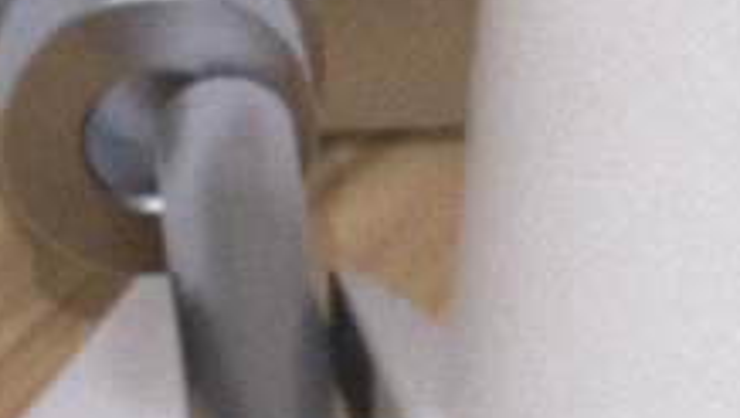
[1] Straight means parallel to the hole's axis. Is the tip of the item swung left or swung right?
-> It's swung right.
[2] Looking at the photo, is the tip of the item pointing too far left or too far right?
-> It's pointing too far right.
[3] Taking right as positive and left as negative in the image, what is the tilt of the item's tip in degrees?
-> 2°
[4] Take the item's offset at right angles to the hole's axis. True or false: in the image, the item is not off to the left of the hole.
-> True
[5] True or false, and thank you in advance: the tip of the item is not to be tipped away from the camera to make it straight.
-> False
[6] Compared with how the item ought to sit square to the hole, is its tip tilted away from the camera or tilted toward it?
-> Toward it
